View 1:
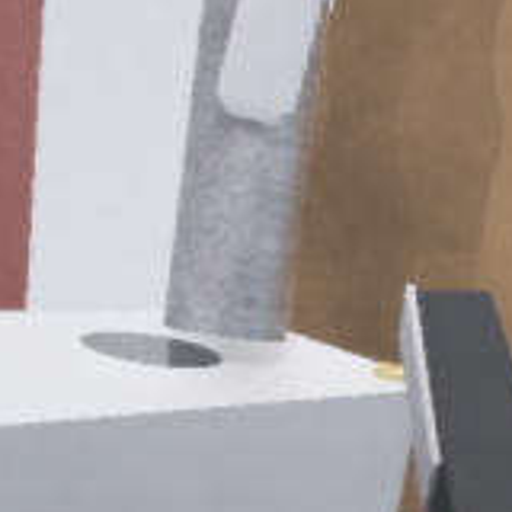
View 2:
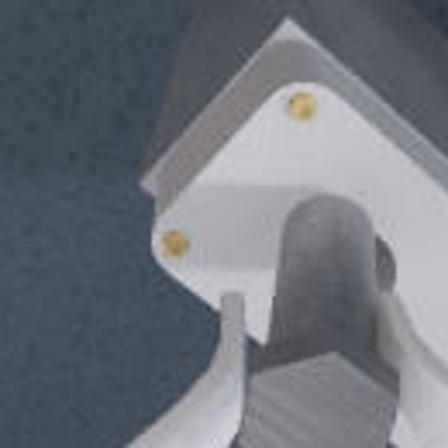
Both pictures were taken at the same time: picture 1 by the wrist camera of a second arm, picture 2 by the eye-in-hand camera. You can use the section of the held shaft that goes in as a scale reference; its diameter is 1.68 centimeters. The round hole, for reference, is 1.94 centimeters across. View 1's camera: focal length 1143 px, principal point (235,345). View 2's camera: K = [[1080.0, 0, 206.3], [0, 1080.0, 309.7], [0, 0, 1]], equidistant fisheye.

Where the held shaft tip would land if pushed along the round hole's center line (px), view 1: (220,355)
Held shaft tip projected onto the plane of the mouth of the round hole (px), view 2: (326,230)
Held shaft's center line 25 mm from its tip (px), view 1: (247,148)
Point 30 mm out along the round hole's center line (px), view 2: (365,355)
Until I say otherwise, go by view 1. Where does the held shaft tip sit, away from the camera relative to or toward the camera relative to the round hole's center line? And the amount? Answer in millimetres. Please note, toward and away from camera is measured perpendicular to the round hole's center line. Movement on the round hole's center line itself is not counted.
Away, 2.8 mm
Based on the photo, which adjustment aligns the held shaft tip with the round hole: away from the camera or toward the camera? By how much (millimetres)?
Toward, 2.8 mm
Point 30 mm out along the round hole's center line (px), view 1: (185,123)
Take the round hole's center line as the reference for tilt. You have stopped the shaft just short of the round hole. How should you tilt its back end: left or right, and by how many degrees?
Right, 2°
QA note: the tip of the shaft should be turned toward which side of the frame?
Left
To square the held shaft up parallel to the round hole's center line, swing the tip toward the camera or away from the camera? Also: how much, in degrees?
Away, 7°
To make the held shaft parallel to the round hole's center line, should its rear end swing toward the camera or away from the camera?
Toward
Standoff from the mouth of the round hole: 3.1 mm
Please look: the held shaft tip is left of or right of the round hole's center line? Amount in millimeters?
Right, 9.3 mm
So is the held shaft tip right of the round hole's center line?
Yes
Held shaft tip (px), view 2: (328,237)
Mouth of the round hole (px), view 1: (151,348)
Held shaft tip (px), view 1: (224,333)
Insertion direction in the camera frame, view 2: [0.01, -0.47, 0.88]
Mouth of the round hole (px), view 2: (345,274)
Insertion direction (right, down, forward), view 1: [-0.16, 0.97, 0.20]
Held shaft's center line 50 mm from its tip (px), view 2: (319,397)
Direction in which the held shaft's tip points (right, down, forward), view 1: [-0.12, 0.99, 0.08]
